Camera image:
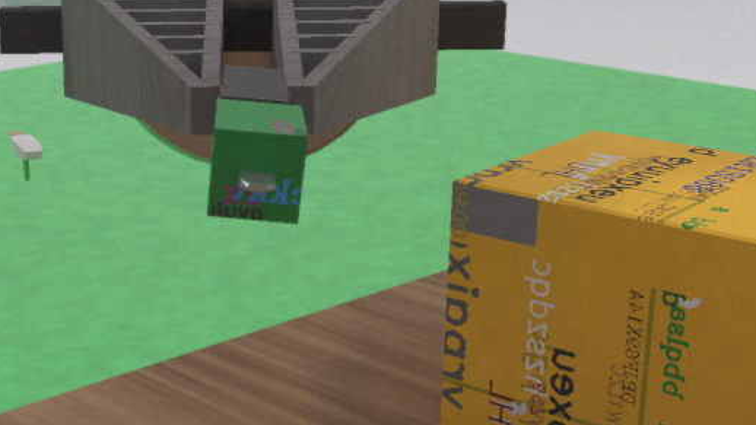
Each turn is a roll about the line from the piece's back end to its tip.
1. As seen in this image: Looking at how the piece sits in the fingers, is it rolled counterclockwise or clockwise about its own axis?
clockwise
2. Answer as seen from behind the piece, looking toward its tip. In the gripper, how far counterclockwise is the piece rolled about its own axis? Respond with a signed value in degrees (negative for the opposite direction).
5
